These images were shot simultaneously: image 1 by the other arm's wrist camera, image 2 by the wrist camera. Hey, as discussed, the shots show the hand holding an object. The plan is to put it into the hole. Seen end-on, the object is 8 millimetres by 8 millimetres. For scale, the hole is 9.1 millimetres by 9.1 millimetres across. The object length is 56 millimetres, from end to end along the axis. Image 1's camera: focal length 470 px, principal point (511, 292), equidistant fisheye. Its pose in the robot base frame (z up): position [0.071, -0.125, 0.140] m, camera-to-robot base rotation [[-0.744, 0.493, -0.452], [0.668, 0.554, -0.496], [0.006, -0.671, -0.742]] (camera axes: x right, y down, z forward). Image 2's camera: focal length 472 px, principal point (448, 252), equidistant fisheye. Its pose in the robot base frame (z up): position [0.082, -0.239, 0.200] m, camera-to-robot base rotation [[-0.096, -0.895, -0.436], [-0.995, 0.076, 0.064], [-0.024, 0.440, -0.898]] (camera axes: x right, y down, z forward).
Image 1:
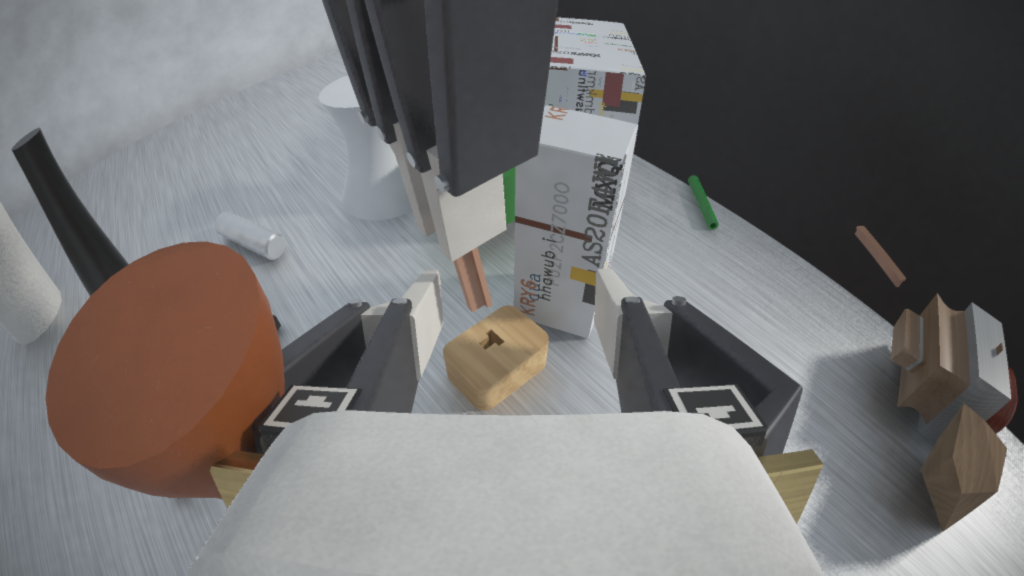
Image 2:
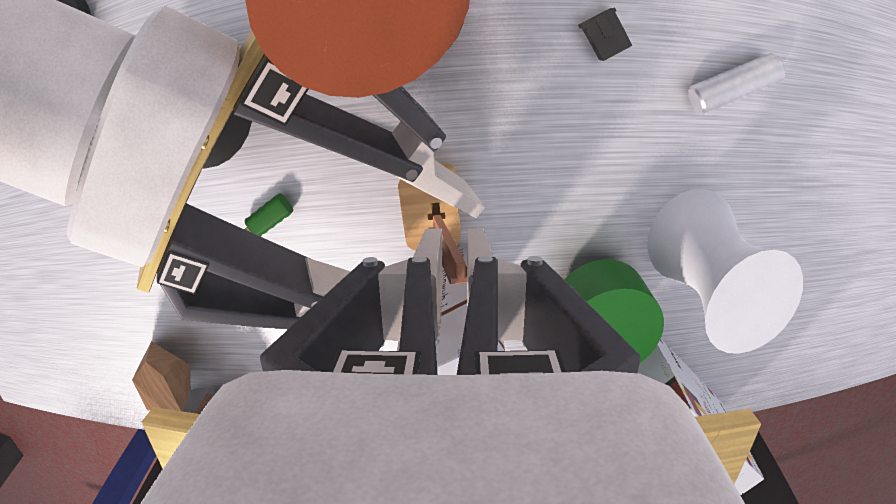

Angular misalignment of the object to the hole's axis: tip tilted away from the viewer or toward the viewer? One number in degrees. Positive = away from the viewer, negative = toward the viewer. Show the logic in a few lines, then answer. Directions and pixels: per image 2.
Tip at (436, 223)
50 mm back along its center line: (457, 266)
If it were straight, that would be at (430, 276)
The difference has a component of 11.5 px toward the viewer
At about 2.44 px/mm, that's 11.5 / 2.44 = 4.7 mm
Its tail end leans asin(4.7 / 50) = 5° that way, so its tip points away from the viewer
Answer: +5

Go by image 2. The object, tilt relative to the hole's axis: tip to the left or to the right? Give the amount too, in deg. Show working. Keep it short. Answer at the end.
Tip at (436, 223)
50 mm back along its center line: (457, 266)
If it were straight, that would be at (430, 276)
The difference has a component of 26.1 px to the right
At about 2.78 px/mm, that's 26.1 / 2.78 = 9.4 mm
Its tail end leans asin(9.4 / 50) = 11° that way, so its tip points to the left
Answer: Left, 11°

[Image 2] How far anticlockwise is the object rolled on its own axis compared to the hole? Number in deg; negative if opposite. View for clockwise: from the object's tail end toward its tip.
-4

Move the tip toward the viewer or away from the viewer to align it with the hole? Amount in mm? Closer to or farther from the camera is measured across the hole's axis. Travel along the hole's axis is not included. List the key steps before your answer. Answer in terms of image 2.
Image 2: tip at (436, 223), hole at (435, 211)
Image 1: tip at (478, 305), hole at (490, 340)
Let g be the gap along the axis, d the offset away from image 2's camera, and s the offset to the right in image 2
s ≈ 1.1 mm
In image 2 it looks 5.4 mm out along the axis: 0.36 g + 0.93 d - 0.01 s = 5.4
In image 1 it looks 13.8 mm out along the axis: 0.59 g + 0.34 d + 0.73 s = 13.8
Solving: g = 24.0 mm, d = -3.5 mm
Answer: Away, 3.5 mm
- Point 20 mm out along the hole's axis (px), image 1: (488, 310)
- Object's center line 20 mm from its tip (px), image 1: (467, 265)
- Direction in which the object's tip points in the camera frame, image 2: [-0.17, -0.37, 0.91]
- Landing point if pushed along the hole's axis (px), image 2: (438, 205)
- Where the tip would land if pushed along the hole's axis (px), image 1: (481, 342)

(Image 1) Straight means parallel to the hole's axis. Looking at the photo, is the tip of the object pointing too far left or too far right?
It's pointing too far right.

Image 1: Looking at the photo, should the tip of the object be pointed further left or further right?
It should be pointed further left.
